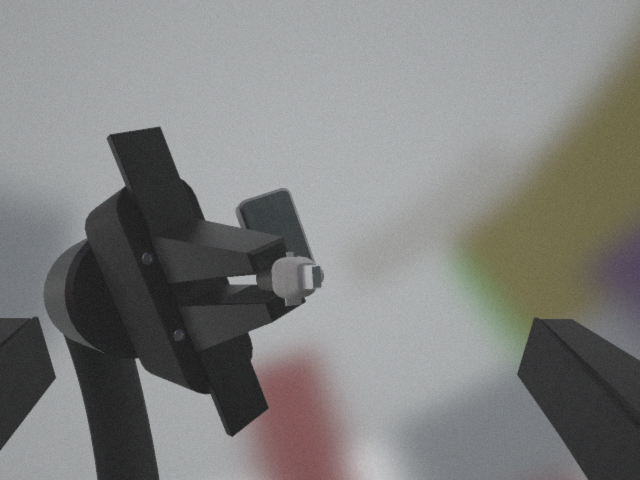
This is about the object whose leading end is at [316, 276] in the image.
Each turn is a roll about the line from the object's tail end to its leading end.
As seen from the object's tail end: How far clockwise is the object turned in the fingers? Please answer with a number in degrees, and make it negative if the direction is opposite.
-19
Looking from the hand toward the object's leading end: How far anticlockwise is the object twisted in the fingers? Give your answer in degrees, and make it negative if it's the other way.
19
